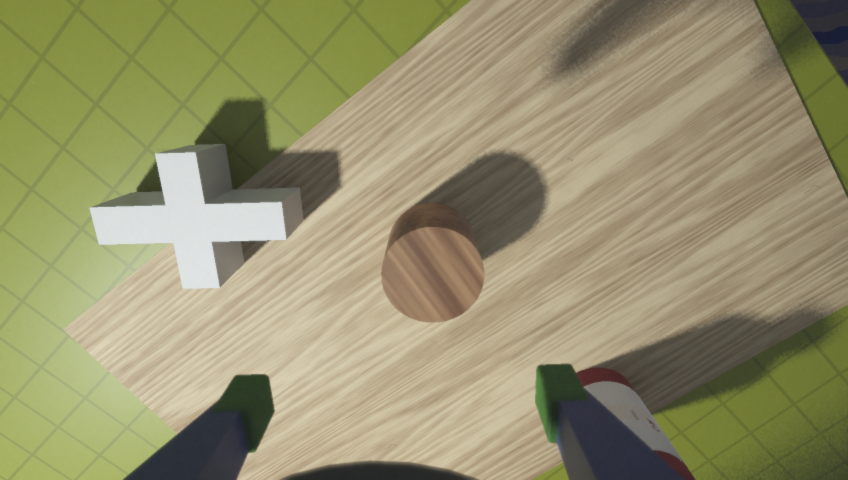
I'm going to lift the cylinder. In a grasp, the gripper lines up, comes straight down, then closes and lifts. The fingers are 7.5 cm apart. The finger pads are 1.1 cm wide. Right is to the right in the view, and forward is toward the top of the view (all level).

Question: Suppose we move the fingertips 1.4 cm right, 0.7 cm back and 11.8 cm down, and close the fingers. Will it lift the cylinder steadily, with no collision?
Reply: Yes

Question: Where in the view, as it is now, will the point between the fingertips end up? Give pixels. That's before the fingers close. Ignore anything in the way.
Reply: [440, 263]
